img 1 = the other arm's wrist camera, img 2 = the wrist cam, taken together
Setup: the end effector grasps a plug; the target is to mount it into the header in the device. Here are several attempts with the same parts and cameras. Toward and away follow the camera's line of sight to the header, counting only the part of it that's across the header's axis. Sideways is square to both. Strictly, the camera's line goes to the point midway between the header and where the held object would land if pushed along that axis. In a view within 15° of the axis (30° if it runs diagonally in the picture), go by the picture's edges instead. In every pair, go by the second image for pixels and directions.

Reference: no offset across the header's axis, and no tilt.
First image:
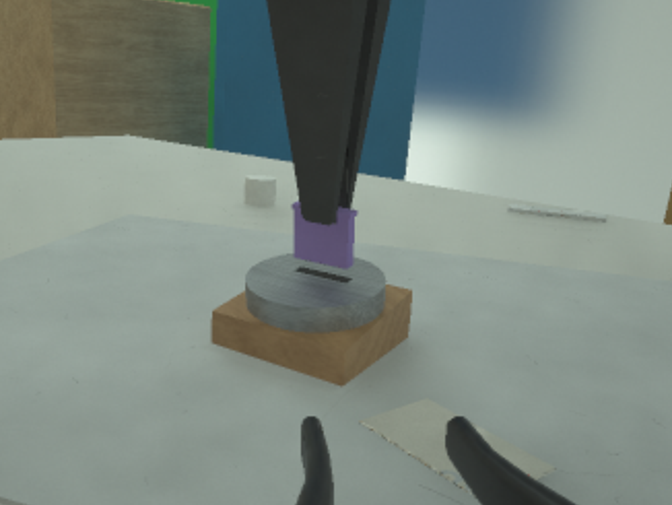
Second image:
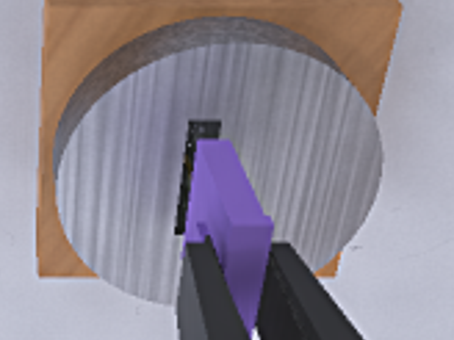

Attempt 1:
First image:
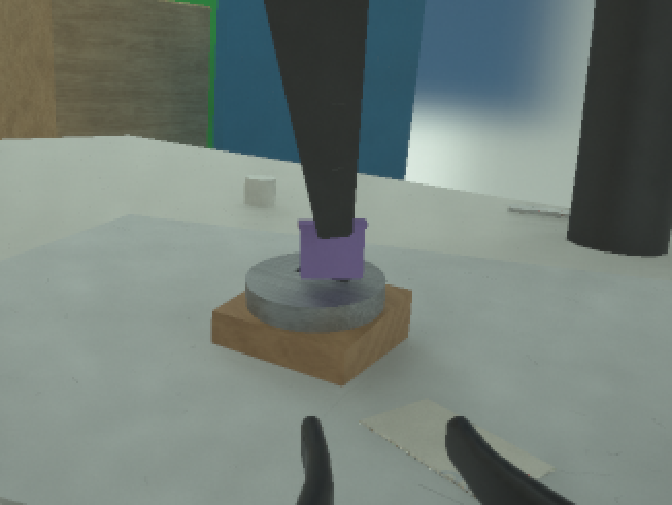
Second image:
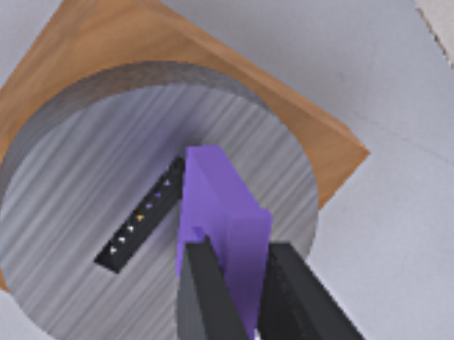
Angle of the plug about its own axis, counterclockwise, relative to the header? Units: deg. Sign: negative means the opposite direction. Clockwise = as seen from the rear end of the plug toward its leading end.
33.2

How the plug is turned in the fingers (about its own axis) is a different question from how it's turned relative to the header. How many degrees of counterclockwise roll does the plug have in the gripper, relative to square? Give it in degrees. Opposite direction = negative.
0.2

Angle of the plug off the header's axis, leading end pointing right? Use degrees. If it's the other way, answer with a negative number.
0.0
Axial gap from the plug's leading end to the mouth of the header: 2.2 mm

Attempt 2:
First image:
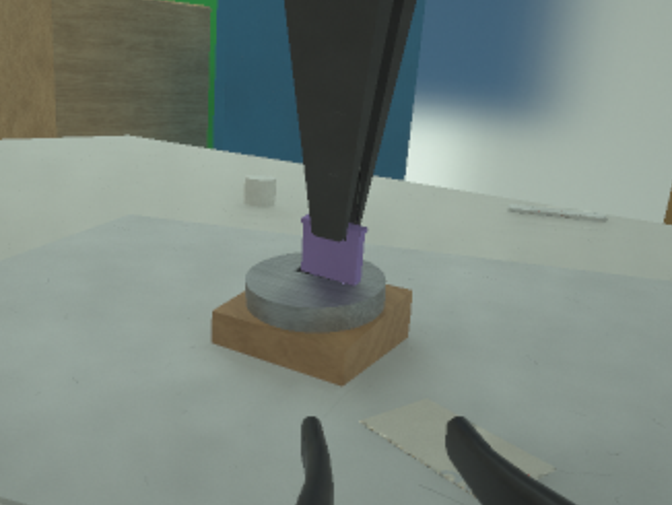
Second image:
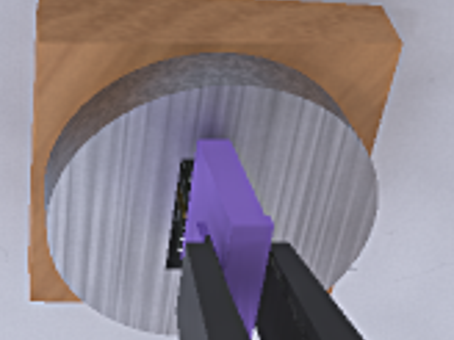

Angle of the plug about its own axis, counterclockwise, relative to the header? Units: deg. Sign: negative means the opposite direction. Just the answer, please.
0.0

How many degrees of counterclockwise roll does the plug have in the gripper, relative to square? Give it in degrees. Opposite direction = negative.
0.0

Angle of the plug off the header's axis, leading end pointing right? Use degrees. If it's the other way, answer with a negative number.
-1.4

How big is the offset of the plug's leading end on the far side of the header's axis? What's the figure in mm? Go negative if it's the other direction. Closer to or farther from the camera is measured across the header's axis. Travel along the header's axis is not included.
-3.4
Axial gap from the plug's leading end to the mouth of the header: 0.9 mm

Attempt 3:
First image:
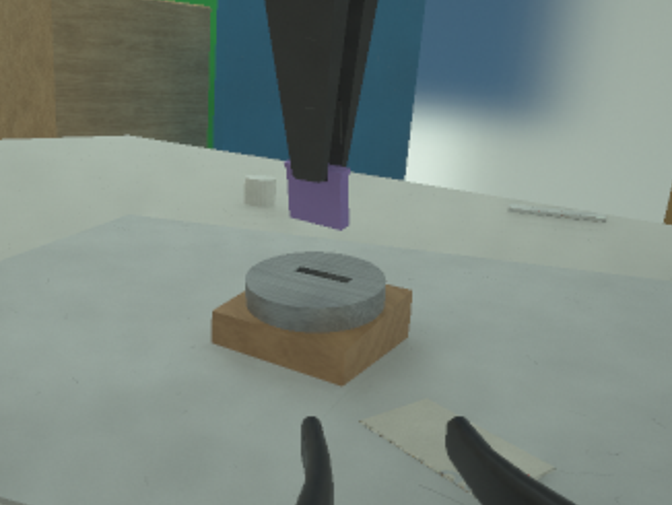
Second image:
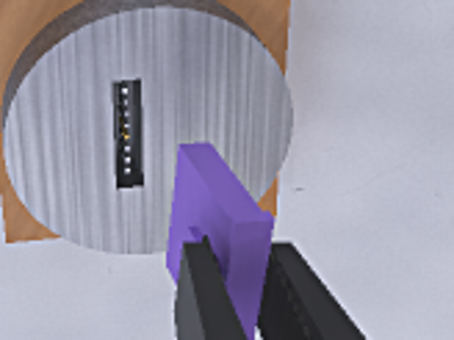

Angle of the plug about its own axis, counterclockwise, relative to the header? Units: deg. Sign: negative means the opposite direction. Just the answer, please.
-5.8

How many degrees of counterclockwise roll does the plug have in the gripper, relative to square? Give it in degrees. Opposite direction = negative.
0.1

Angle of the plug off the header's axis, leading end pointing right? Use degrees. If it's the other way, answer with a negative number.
-6.9
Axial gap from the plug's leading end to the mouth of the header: 23.1 mm

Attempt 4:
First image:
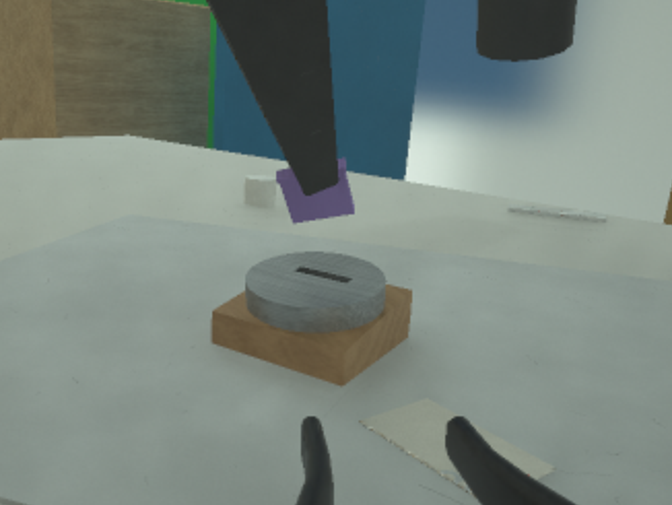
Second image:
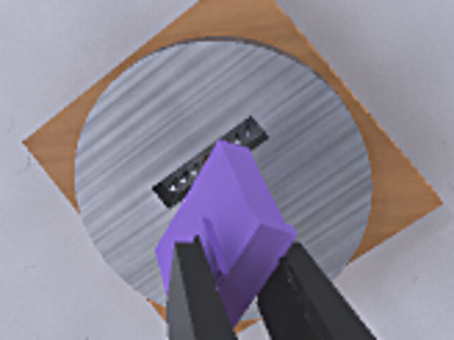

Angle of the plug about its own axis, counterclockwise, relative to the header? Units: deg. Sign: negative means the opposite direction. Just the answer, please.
26.0

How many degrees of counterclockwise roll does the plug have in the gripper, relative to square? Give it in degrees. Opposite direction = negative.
-20.1

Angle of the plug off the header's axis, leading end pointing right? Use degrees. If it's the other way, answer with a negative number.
-16.7

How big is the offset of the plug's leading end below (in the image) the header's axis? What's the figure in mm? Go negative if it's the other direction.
0.0
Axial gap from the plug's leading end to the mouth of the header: 24.1 mm
